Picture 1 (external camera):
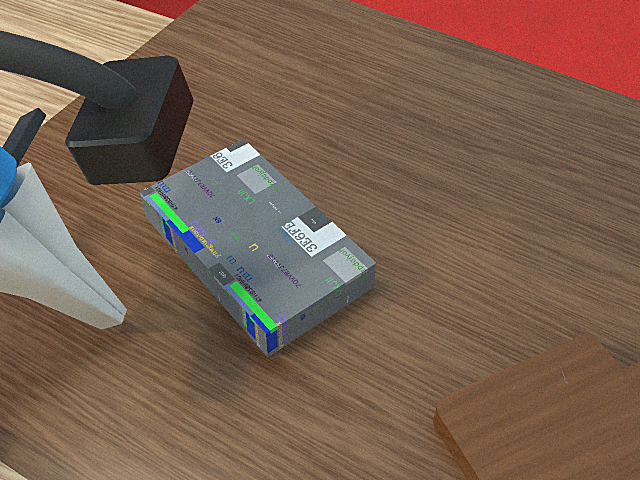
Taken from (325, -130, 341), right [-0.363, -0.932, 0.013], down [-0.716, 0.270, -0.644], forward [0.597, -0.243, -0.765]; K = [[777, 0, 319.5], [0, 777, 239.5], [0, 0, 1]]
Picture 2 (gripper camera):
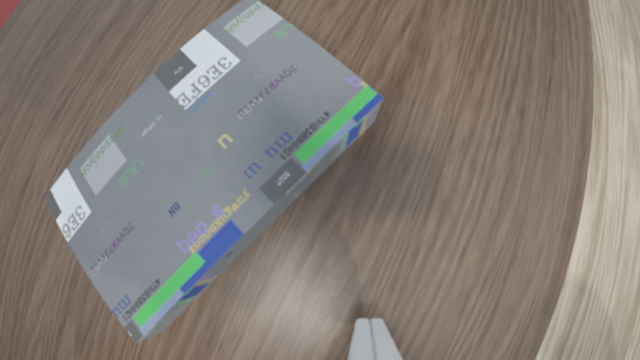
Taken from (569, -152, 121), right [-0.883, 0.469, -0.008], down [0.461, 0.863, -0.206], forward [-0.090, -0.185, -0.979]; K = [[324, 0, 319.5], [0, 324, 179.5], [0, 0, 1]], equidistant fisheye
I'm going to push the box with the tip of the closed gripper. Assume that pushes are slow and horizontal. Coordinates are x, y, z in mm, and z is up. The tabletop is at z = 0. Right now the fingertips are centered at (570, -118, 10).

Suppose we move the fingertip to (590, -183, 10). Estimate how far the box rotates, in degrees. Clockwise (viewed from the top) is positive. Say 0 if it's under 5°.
0

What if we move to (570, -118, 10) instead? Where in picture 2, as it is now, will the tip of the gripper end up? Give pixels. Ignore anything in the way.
(366, 331)

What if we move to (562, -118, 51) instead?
(423, 357)

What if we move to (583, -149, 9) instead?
(291, 271)

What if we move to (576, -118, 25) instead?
(355, 353)

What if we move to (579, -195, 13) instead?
(240, 150)

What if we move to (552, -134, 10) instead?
(392, 268)
